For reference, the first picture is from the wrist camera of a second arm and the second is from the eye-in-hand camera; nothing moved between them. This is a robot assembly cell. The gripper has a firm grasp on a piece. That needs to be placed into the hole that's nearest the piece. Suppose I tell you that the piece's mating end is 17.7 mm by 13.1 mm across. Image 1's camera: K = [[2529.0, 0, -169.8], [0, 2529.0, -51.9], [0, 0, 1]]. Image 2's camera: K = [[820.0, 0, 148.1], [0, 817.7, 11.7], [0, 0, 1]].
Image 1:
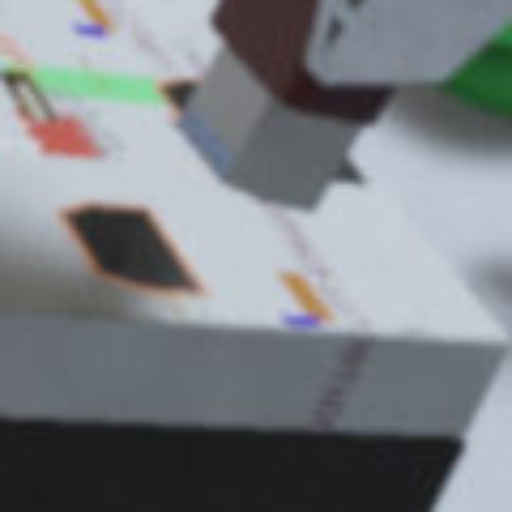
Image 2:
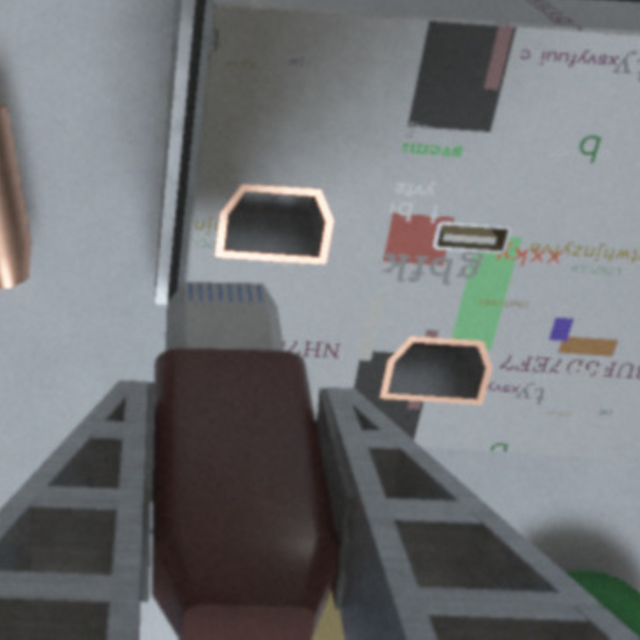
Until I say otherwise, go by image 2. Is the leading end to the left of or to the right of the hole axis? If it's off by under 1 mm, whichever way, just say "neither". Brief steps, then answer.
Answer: Leading end at (221, 310), hole at (275, 224)
Gap along the axis ≈ 20.6 mm
Pushed straight in, it lands at (214, 232)
Its miss has a component of 62.1 px to the left
Scale that way ≈ 5.46 px/mm
Offset = 62.1 / 5.46 = 11.4 mm
Answer: left
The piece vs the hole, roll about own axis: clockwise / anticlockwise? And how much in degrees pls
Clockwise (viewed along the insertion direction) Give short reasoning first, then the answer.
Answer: Across its leading end, its midline runs from (166, 309) to (276, 311)
Matched to the hole, that would run from (166, 307) to (276, 313)
So it's rolled about 3° anticlockwise
Answer: anticlockwise, 3 degrees
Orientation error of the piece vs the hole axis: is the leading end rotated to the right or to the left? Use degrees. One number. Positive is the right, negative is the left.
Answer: 1
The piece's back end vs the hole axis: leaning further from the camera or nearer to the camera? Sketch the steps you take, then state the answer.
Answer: Leading end at (221, 310)
30 mm back along its center line: (236, 496)
If it were straight, that would be at (236, 474)
The difference has a component of 23.7 px further from the camera
At about 5.72 px/mm, that's 23.7 / 5.72 = 4.1 mm
Its back end leans asin(4.1 / 30) = 8° that way, so its leading end points nearer to the camera
Answer: further
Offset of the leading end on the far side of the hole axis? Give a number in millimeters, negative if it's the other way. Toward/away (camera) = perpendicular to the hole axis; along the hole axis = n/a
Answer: 0.1
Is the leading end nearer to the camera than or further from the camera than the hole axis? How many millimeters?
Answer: further, 0.1 mm
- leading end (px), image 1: (238, 164)
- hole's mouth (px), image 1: (127, 246)
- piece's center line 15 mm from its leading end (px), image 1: (295, 63)
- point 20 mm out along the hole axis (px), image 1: (180, 117)
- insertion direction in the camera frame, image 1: [-0.29, 0.86, 0.42]
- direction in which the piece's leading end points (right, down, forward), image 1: [-0.40, 0.85, 0.34]
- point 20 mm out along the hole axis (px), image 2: (291, 298)
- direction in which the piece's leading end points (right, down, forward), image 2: [0.01, -0.48, 0.88]
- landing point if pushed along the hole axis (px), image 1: (180, 299)
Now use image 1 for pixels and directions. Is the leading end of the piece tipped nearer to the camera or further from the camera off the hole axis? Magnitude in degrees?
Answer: nearer, 5 degrees
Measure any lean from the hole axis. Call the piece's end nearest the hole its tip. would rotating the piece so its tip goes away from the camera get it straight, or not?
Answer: yes
